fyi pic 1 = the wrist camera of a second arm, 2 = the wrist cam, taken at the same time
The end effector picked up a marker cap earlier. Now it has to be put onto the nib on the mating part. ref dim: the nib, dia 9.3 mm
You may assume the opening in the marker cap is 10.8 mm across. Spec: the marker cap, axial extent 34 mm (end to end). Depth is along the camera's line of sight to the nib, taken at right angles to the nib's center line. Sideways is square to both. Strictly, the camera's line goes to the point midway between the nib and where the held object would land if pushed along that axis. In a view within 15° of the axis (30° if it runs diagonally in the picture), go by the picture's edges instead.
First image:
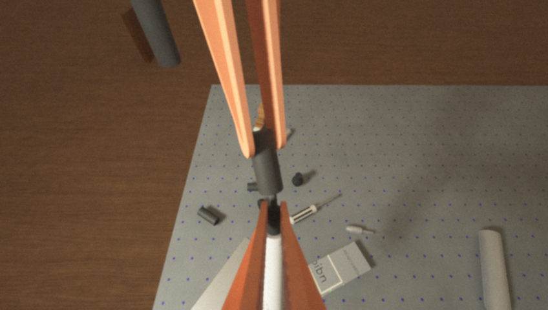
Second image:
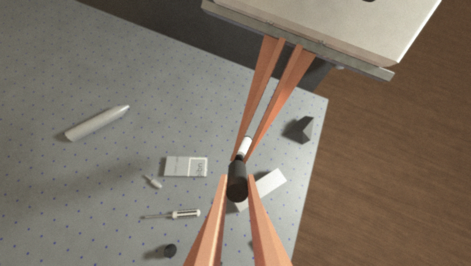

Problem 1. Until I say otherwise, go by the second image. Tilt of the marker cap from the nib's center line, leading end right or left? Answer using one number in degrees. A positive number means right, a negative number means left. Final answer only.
-10.5

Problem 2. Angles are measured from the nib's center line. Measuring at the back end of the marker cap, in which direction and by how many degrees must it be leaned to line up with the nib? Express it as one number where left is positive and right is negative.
+10.5°

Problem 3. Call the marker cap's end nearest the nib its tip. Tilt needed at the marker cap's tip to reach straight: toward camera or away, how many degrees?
Away, 2.9°

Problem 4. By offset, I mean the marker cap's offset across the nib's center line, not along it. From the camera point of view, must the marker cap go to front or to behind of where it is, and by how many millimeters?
To behind, 3.0 mm

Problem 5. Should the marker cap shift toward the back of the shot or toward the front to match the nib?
Toward the back
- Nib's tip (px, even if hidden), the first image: (274, 191)
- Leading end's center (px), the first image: (271, 190)
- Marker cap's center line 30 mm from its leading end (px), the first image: (260, 138)
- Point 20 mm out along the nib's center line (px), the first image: (274, 158)
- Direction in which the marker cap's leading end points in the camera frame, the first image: [0.18, 0.95, 0.25]
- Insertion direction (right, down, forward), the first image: [0.00, 0.96, 0.30]
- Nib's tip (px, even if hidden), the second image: (234, 169)
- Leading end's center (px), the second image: (237, 167)
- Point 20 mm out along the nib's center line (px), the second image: (229, 179)
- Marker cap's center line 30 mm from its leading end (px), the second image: (237, 189)
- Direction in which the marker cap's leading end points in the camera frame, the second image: [0.01, -0.29, 0.96]
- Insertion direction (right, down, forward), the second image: [0.16, -0.18, 0.97]
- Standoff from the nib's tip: 2.5 mm
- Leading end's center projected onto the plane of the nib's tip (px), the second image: (237, 166)
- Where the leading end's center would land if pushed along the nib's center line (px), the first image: (271, 194)

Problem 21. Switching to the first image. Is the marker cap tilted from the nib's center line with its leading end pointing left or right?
Right

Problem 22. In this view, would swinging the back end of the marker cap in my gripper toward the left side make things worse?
Yes
